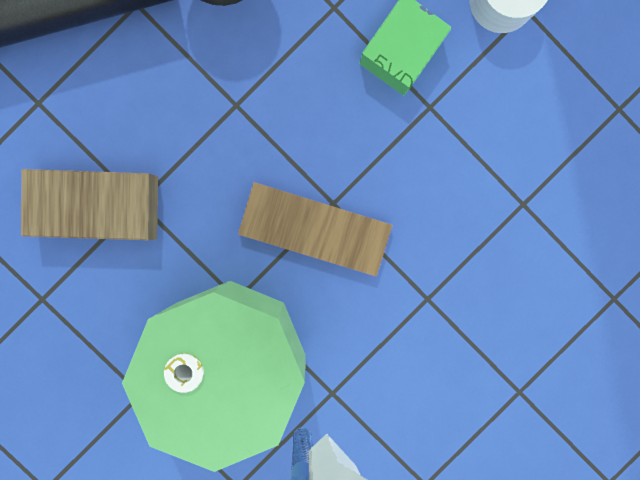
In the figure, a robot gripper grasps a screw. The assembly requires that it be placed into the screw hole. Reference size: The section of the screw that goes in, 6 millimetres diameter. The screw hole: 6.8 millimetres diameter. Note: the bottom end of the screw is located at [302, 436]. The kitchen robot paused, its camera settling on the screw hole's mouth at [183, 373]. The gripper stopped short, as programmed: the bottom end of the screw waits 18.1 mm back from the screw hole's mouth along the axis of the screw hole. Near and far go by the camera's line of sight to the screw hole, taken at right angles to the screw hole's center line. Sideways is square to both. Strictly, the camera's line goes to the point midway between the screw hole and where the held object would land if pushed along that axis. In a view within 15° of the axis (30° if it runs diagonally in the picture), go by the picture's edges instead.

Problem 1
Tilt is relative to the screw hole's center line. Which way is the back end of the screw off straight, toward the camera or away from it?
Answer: Toward the camera, by 3.8°.
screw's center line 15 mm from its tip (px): [302, 460]
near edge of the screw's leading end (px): [305, 427]
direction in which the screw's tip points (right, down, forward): [-0.04, 0.03, 1.00]
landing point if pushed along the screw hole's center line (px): [303, 410]
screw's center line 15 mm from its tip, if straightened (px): [301, 464]
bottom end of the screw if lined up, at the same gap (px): [164, 395]
